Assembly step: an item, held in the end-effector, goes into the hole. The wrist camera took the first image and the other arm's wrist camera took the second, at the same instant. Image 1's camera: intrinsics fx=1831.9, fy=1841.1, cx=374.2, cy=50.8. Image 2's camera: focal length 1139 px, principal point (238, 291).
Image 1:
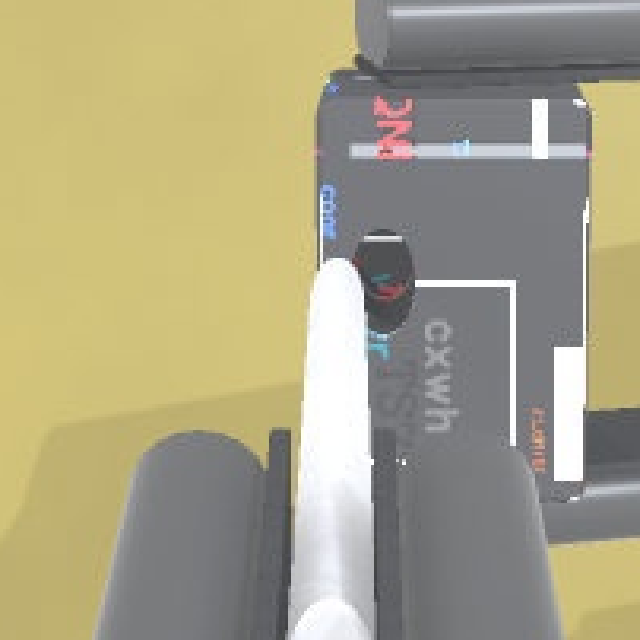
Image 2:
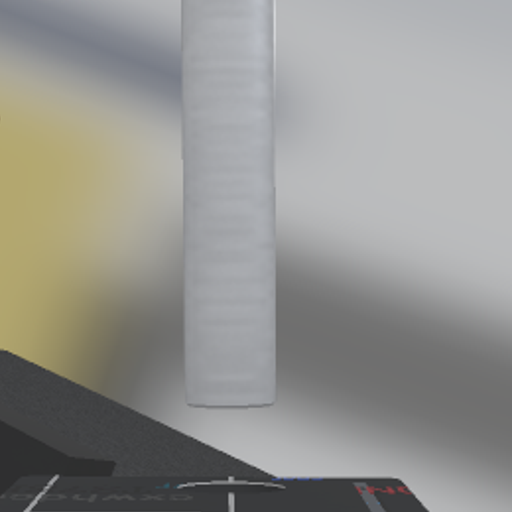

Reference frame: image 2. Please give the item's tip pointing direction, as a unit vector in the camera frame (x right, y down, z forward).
[0.01, 1.00, 0.05]
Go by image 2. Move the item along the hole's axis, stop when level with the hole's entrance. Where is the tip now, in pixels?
(230, 480)
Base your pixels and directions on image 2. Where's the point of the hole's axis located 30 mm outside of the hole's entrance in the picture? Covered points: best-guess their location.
(233, 223)
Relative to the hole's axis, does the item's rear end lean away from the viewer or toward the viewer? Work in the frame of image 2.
toward
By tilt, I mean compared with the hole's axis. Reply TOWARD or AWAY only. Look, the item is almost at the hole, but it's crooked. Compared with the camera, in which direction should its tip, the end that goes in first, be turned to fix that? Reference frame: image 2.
TOWARD
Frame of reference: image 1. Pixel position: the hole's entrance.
(382, 282)
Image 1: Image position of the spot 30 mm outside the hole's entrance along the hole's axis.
(376, 365)
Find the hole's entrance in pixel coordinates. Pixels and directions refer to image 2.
(231, 487)
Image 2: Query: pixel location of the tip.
(230, 405)
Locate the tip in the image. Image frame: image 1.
(337, 305)
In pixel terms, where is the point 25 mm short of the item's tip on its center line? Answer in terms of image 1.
(336, 382)
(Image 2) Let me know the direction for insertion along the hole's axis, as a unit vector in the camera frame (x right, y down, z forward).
[-0.01, 1.00, 0.01]
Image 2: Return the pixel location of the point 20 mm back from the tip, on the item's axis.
(229, 235)
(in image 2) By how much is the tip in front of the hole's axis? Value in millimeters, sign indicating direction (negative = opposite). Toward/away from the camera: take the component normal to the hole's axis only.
-4.7
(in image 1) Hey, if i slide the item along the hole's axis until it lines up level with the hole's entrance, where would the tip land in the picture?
(341, 283)
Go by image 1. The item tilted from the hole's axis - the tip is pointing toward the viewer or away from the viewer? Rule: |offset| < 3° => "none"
none
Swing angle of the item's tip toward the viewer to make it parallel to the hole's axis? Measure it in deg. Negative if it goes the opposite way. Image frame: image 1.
-1
